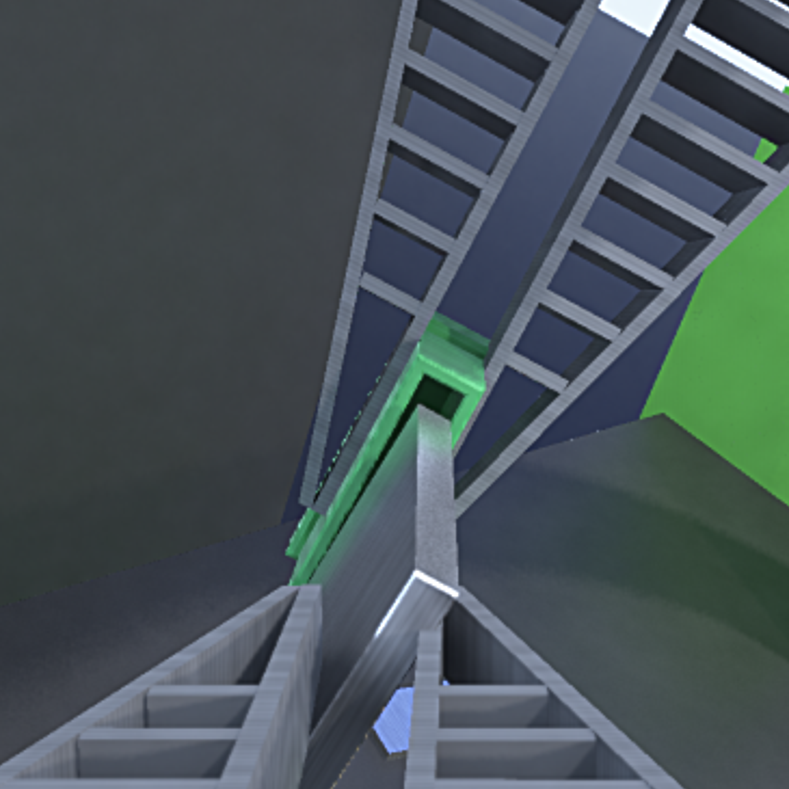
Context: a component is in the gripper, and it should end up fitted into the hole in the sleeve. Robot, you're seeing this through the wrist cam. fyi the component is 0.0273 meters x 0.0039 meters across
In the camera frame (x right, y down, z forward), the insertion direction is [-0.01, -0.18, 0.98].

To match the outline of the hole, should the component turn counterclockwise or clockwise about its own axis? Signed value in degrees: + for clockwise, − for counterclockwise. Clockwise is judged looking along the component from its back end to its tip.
-2
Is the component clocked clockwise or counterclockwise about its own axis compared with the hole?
clockwise
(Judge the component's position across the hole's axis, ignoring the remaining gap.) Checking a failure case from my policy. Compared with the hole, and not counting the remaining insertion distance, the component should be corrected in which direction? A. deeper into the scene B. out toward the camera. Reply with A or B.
B
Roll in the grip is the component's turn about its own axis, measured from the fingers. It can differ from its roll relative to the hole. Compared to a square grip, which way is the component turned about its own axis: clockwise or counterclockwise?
clockwise
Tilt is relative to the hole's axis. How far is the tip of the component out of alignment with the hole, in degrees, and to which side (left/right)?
2 degrees, left
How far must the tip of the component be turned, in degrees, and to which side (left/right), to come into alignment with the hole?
2 degrees, right
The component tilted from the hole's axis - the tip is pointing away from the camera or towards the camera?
towards
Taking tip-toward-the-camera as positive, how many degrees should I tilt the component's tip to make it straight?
-5 degrees
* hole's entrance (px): (382, 497)
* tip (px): (370, 515)
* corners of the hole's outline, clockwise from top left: (423, 373), (465, 395), (342, 617), (302, 596)
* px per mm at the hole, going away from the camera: 8.9
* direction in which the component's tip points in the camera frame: [-0.04, -0.28, 0.96]
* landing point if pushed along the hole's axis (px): (371, 512)
